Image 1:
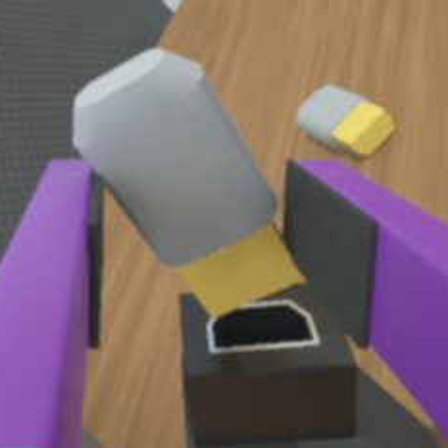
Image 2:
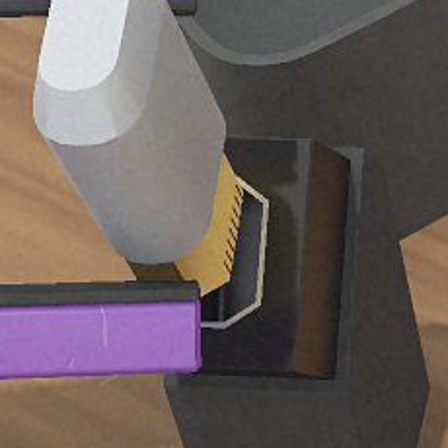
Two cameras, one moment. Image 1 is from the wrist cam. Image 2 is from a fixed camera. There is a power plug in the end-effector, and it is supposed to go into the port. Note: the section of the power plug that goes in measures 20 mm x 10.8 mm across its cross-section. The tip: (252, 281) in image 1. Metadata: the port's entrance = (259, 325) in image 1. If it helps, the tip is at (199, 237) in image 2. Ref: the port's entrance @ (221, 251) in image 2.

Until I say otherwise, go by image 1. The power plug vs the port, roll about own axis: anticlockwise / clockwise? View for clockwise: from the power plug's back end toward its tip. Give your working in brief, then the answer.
Across its tip, its midline runs from (209, 300) to (297, 261)
Matched to the port, that would run from (209, 299) to (297, 263)
So it's rolled about 2° anticlockwise
Final answer: anticlockwise

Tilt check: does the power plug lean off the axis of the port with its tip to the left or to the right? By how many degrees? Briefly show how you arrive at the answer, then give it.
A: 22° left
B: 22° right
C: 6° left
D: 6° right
Tip at (252, 281)
50 mm back along its center line: (128, 94)
If it were straight, that would be at (236, 58)
The difference has a component of 109.5 px to the left
At about 5.84 px/mm, that's 109.5 / 5.84 = 18.8 mm
Its back end leans asin(18.8 / 50) = 22° that way, so its tip points to the right
Final answer: B

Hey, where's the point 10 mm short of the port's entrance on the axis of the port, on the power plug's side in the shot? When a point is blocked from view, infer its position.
(257, 290)

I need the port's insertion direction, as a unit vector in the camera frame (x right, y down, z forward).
[0.16, 0.86, 0.48]

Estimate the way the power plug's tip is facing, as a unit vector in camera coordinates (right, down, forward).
[0.52, 0.75, 0.41]

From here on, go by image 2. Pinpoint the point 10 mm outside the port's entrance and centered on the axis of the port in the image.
(200, 244)

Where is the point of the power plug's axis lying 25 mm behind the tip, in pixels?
(149, 146)

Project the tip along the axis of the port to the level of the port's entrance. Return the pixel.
(224, 246)

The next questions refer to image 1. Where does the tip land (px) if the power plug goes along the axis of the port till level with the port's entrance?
(255, 323)

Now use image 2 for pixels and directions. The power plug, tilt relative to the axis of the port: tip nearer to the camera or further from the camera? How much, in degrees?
8° nearer
